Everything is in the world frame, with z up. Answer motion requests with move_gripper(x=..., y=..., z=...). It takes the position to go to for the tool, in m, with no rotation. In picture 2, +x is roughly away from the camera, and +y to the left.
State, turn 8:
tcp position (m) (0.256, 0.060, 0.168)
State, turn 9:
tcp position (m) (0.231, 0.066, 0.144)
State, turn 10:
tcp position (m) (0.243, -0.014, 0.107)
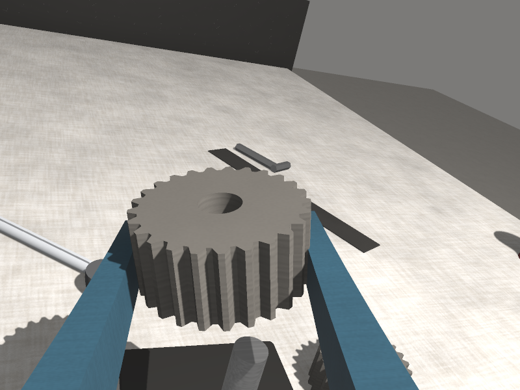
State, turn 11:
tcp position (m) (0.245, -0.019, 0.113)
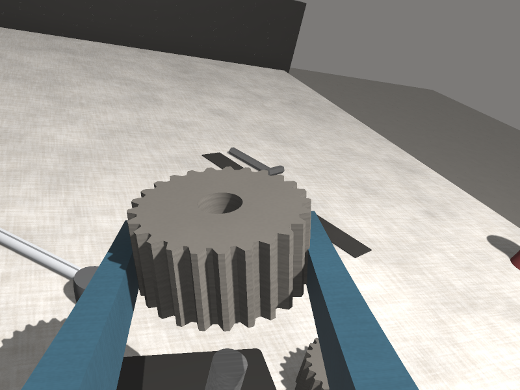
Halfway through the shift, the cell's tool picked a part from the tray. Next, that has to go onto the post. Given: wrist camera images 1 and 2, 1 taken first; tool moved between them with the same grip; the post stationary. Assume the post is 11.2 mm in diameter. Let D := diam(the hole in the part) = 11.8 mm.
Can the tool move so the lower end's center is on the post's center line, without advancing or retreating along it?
move_gripper(x=0.247, y=-0.027, z=0.113)

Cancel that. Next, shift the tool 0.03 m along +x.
move_gripper(x=0.275, y=-0.019, z=0.113)
